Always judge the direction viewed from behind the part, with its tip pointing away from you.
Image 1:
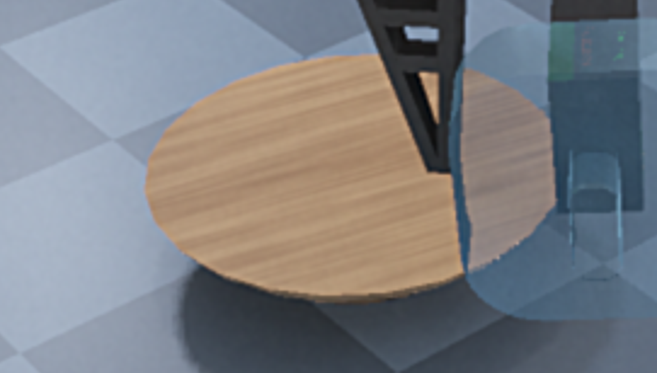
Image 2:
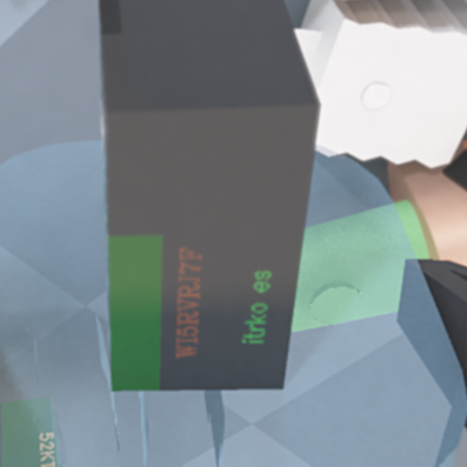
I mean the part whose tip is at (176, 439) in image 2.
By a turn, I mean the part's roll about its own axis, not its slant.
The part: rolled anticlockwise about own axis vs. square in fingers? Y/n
no
